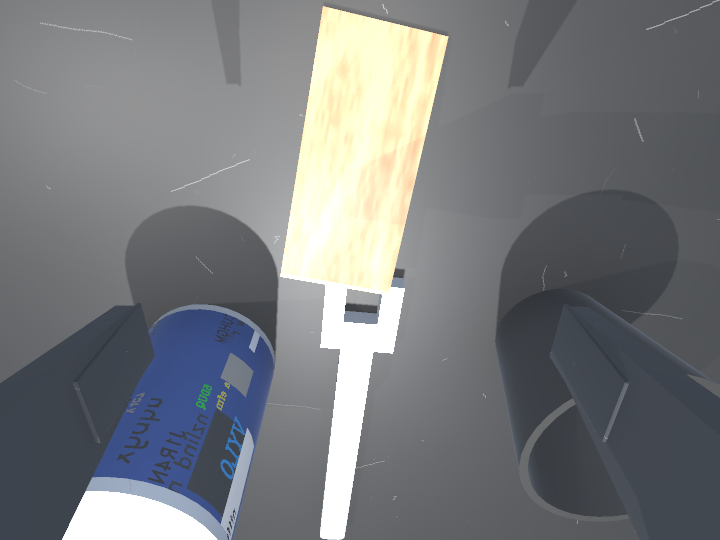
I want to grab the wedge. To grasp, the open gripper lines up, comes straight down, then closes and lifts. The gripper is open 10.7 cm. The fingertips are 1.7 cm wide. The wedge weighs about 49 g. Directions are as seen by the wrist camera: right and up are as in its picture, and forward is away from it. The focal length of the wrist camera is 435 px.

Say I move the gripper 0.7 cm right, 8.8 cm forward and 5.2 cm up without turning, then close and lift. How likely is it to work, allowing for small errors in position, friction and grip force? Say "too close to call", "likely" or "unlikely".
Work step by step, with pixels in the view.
Open fingertips: [256, 192] and [486, 193]
Their height above the table: 0.5 cm
Way in: clear.
The fingers overlap it by 1.6 cm from their tips.
Width at the pads: 5.3 cm
Once gripped, the pads press on it about 10° from head-on.
Weight: about 49 g
Center of mass: [352, 192], 0.2 cm horizontally from the middle of where it's gripped
The pads can hold that.
Answer: likely

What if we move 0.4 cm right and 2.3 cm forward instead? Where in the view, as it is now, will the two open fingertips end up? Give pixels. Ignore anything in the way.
[197, 320] and [537, 320]

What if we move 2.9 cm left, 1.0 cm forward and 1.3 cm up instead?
[62, 280] and [439, 281]

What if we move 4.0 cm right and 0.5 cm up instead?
[302, 312] and [707, 313]

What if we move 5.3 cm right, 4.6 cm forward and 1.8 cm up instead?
[353, 264] and [642, 265]

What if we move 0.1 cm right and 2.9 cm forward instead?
[195, 317] and [519, 318]

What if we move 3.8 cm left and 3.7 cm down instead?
[1, 470] and [410, 469]

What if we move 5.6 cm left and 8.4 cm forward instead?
[115, 304] and [351, 305]

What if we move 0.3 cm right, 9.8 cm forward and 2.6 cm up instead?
[253, 249] and [472, 250]
